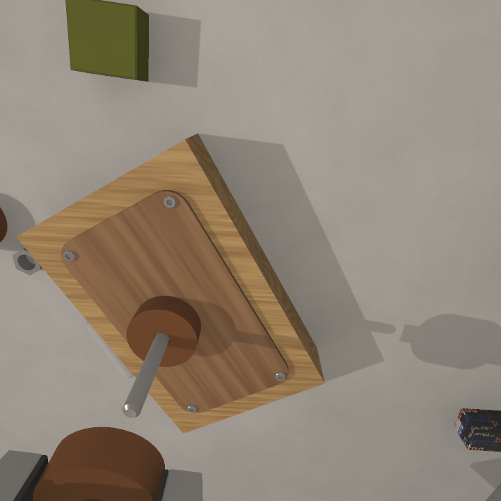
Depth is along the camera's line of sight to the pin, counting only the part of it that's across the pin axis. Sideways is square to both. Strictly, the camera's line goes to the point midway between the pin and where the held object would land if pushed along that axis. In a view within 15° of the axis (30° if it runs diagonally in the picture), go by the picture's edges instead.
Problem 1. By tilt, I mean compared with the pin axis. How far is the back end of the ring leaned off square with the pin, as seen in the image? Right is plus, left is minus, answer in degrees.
2.4°

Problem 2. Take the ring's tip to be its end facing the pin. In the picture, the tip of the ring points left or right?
left

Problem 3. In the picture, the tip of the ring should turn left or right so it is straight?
right
